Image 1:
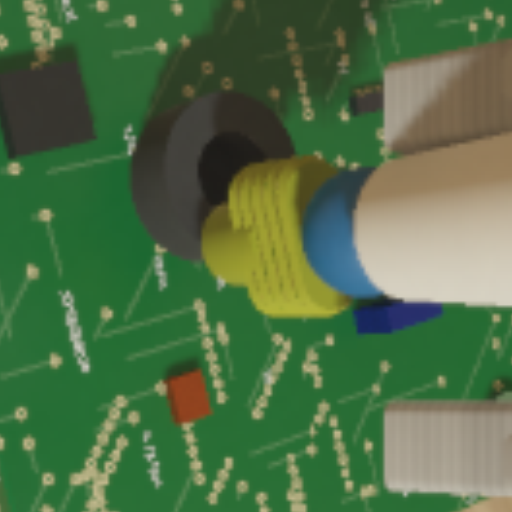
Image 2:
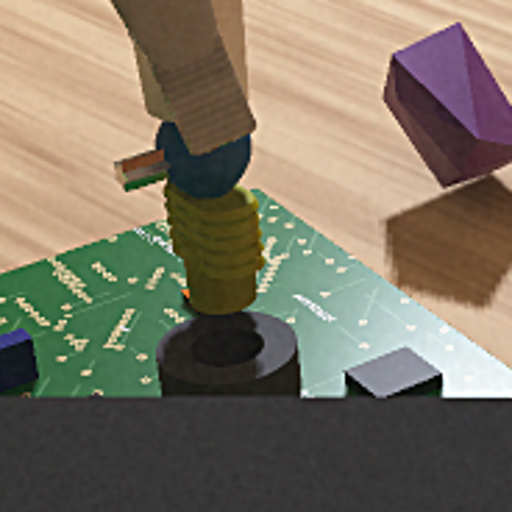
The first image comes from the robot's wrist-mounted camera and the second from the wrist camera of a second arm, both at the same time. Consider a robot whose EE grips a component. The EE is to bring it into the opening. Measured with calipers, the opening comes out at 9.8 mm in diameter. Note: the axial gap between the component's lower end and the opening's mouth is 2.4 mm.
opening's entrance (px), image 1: (234, 173)
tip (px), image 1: (234, 242)
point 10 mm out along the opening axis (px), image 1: (288, 160)
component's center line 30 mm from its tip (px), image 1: (419, 227)
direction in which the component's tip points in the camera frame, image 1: [-0.53, -0.05, 0.85]
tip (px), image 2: (223, 299)
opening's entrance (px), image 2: (226, 346)
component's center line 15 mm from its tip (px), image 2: (210, 198)
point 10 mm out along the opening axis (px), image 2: (218, 281)
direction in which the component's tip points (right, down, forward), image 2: [0.04, 0.86, 0.51]
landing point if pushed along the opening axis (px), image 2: (225, 314)
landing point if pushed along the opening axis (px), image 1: (221, 245)
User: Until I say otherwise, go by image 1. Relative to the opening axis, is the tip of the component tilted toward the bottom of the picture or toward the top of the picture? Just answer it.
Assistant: up
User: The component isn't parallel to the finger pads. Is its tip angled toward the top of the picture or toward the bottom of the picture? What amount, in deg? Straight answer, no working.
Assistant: up, 3°
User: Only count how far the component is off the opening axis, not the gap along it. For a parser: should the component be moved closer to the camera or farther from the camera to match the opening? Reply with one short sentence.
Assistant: It should be moved farther from the camera.
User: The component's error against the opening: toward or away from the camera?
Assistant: Toward
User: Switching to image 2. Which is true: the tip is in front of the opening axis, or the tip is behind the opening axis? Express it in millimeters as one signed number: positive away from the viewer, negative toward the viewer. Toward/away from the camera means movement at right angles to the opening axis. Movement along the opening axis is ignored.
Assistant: 8.4
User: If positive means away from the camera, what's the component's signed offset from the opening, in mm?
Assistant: +8.4 mm
